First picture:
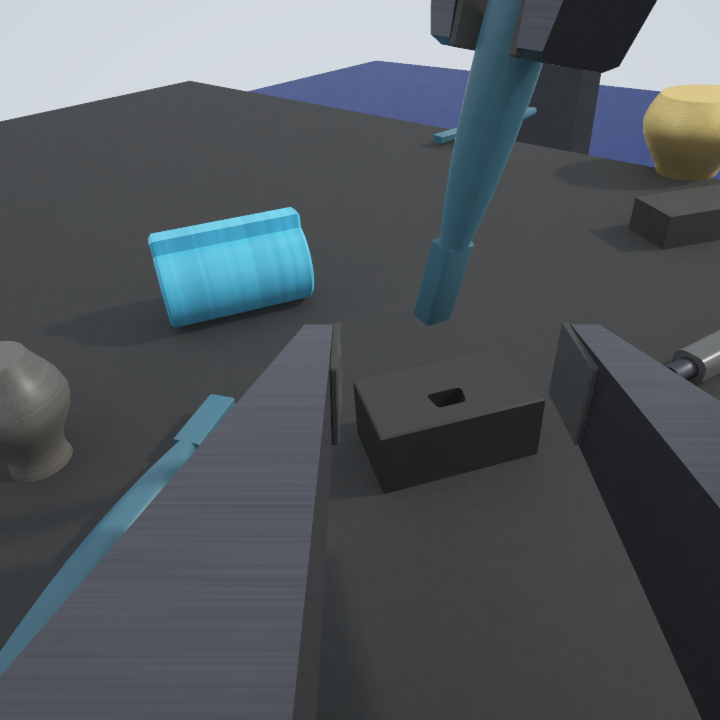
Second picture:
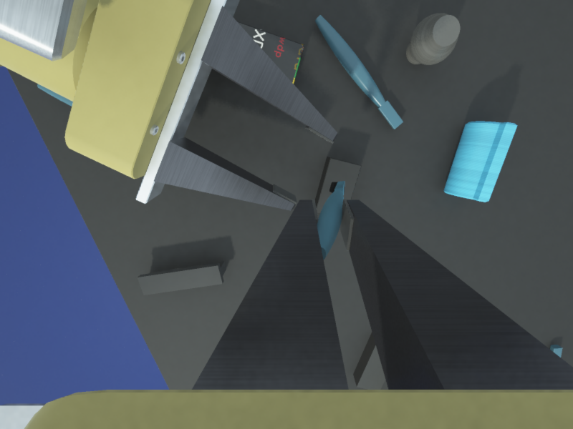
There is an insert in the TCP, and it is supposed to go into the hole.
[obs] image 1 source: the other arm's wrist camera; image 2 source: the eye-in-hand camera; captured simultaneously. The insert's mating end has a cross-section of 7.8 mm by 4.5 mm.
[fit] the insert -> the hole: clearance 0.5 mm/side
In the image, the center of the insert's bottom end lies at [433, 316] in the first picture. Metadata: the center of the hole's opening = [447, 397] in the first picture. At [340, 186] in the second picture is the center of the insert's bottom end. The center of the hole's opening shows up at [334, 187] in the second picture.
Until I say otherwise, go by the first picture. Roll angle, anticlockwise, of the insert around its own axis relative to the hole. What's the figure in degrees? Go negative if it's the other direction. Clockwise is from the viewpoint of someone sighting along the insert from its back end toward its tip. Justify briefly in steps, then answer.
Across its tip, its midline runs from [418, 320] to [447, 311]
Matched to the hole, that would run from [416, 317] to [449, 314]
So it's rolled about 14° anticlockwise
Answer: 14
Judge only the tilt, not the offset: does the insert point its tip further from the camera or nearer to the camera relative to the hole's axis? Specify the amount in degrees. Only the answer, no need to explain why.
Further, 10°
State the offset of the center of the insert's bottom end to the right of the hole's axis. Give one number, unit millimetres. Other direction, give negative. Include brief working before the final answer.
Tip at [433, 316], hole at [447, 397]
Gap along the axis ≈ 24.3 mm
Pushed straight in, it lands at [432, 404]
Its miss has a component of 15.6 px to the left
Scale that way ≈ 4.26 px/mm
Offset = 15.6 / 4.26 = 3.7 mm
Answer: -3.7
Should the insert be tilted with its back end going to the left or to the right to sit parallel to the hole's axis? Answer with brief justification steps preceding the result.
Tip at [433, 316]
50 mm back along its center line: [503, 74]
If it were straight, that would be at [436, 54]
The difference has a component of 66.7 px to the right
At about 6.44 px/mm, that's 66.7 / 6.44 = 10.4 mm
Its back end leans asin(10.4 / 50) = 12° that way, so its tip points to the left
Answer: Left
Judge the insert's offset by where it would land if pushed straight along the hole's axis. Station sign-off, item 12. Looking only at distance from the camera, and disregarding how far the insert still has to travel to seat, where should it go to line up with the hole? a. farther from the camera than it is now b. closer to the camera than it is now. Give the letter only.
a
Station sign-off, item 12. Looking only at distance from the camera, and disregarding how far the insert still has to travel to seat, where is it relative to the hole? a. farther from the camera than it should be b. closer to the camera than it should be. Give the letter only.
b
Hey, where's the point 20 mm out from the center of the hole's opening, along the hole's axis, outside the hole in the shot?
[450, 326]
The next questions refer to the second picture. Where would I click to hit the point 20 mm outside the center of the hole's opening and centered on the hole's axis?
[339, 192]
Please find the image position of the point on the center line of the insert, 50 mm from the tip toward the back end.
[332, 212]
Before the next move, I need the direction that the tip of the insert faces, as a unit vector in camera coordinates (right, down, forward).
[0.25, -0.33, 0.91]
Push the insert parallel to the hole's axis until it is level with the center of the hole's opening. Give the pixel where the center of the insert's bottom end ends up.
[334, 181]
